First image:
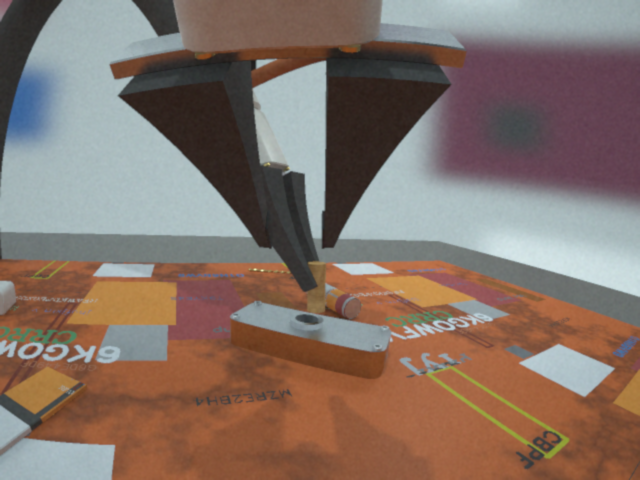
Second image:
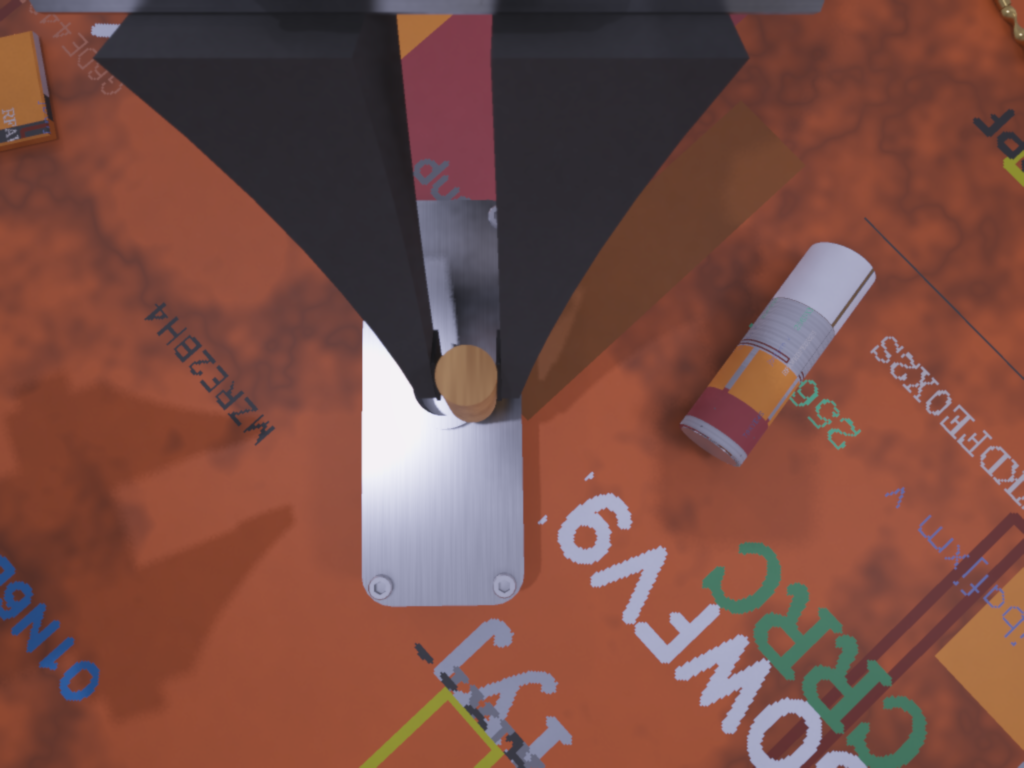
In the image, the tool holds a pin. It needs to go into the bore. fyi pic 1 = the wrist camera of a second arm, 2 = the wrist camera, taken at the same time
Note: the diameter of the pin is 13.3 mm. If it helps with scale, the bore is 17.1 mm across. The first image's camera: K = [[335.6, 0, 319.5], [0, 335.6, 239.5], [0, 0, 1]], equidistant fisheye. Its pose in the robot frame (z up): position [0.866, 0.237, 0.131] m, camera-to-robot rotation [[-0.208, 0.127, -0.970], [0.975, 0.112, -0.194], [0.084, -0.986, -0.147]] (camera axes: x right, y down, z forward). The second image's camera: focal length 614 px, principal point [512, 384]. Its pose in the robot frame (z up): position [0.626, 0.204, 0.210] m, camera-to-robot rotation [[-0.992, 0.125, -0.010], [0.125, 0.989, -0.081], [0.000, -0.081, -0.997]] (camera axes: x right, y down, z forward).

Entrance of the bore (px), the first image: [306, 318]
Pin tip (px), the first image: [316, 310]
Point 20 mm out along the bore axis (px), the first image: [308, 292]
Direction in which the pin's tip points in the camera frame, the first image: [-0.02, 1.00, 0.09]
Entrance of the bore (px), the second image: [442, 385]
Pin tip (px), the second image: [471, 398]
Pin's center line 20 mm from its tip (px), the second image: [468, 386]
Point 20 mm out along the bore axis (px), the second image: [433, 379]
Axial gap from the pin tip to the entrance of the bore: 4.6 mm
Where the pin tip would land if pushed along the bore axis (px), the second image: [472, 399]
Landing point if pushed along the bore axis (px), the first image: [315, 315]
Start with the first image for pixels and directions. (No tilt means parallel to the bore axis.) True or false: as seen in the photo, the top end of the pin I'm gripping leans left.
True
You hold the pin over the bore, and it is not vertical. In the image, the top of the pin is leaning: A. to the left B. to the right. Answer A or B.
A
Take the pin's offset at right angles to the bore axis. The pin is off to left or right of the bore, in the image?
Right
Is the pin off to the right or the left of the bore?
It's off to the right.
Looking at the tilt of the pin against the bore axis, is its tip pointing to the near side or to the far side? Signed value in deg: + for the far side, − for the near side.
-3
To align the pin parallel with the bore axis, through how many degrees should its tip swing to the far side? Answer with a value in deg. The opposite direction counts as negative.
3
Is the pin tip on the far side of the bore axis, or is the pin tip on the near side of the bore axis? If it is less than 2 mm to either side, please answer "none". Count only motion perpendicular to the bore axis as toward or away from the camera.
Far side
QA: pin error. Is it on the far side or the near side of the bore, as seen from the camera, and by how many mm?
Far side, 6.7 mm
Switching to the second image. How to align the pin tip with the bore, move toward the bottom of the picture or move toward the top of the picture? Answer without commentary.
Up
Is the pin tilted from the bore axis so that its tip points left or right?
Left
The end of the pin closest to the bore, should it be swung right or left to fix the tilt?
It should be swung right.
